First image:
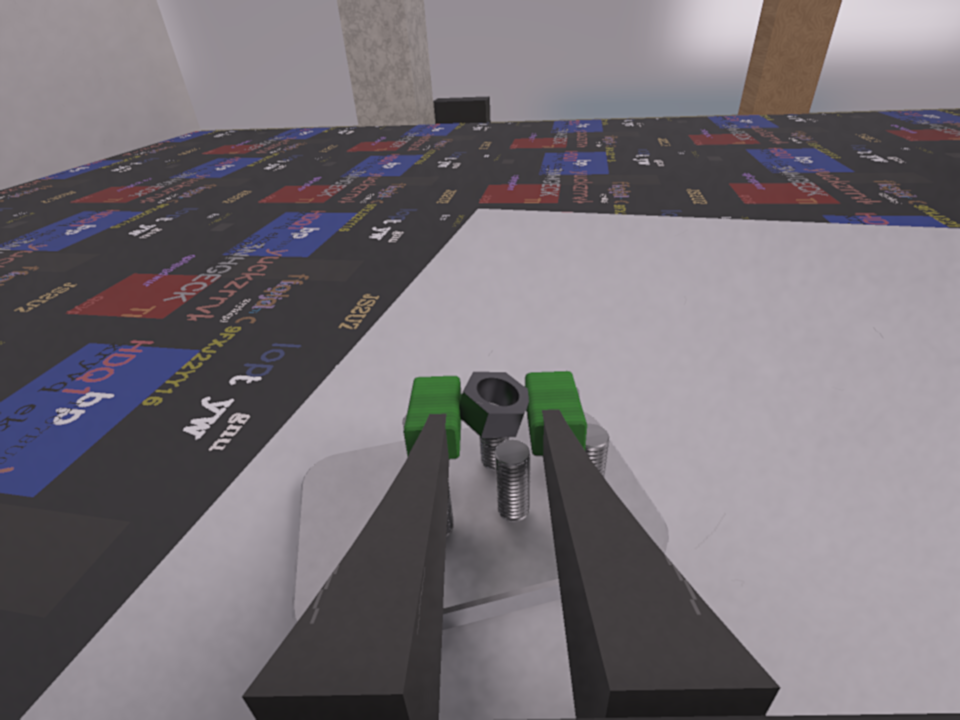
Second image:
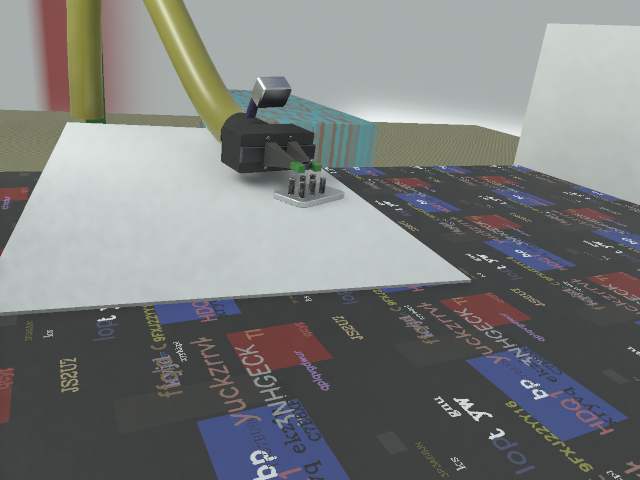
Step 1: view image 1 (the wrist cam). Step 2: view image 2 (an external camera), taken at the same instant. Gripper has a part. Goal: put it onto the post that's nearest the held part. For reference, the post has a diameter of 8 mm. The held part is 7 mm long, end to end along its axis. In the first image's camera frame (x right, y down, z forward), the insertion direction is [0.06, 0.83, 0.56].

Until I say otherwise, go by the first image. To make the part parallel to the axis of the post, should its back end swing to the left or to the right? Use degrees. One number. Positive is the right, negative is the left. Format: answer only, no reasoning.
-16

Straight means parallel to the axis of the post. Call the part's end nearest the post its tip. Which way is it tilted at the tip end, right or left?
left

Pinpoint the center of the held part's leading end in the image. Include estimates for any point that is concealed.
(490, 416)

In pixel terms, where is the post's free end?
(512, 451)

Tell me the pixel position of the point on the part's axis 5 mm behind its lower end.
(495, 398)

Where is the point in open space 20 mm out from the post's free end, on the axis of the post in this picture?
(511, 378)

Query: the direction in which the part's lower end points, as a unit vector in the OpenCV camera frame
[-0.21, 0.80, 0.55]

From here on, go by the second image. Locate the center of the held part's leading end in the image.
(306, 167)

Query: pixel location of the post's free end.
(302, 176)

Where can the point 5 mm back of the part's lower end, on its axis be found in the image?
(306, 164)

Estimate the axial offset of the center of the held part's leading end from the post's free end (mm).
10.1 mm

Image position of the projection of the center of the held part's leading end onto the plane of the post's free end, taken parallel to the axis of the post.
(306, 176)

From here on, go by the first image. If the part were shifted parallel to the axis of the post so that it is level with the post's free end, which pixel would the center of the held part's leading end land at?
(491, 451)

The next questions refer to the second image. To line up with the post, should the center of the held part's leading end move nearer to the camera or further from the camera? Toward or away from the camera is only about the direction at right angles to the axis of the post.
Nearer

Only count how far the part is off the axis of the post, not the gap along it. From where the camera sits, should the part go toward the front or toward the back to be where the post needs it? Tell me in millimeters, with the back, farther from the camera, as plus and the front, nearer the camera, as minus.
-2.4 mm
